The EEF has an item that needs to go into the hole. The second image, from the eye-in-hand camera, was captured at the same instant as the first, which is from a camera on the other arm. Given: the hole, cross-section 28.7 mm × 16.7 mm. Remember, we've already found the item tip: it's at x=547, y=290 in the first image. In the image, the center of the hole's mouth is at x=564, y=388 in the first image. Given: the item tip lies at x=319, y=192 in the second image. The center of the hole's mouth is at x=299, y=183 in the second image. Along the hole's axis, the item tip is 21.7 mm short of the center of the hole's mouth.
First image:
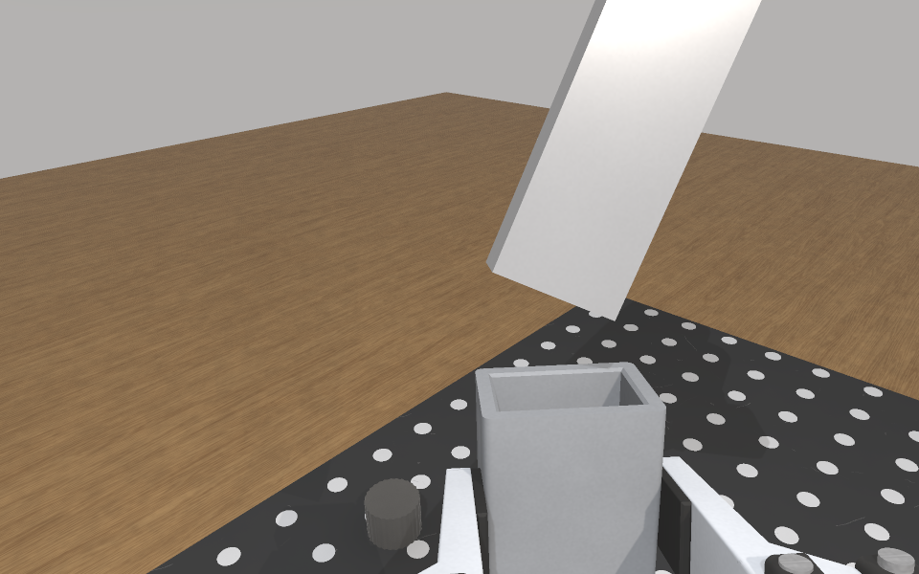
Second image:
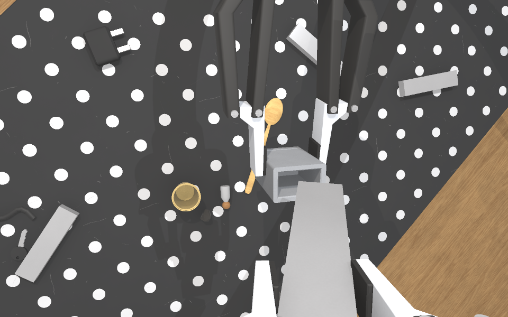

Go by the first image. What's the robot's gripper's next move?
Swing the item's rear end 23 degrees left and 11 degrees to the near side, pivoting on its leading end. Shift the item 3.5 mm right and 1.9 mm to the far side. Then slide it straight in.
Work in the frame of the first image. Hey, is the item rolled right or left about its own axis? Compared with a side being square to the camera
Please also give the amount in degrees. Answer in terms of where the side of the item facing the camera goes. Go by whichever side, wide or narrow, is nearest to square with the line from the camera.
right, 14 degrees
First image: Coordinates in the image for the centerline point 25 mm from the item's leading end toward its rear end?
x=600, y=170
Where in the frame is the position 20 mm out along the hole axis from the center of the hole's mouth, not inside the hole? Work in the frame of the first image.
x=565, y=296
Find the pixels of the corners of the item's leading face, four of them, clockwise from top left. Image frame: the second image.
x=298, y=181, x=342, y=184, x=340, y=204, x=297, y=200
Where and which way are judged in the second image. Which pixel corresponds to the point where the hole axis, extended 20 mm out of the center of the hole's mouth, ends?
x=312, y=194
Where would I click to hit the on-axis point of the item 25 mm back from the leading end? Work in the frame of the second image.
x=318, y=214
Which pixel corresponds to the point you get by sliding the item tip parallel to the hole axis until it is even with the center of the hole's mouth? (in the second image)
x=305, y=180
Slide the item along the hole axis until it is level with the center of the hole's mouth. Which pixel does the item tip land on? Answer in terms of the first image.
x=546, y=391
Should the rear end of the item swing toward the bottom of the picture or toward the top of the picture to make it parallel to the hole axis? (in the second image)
up
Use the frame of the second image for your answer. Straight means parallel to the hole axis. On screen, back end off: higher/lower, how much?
Lower, 6°
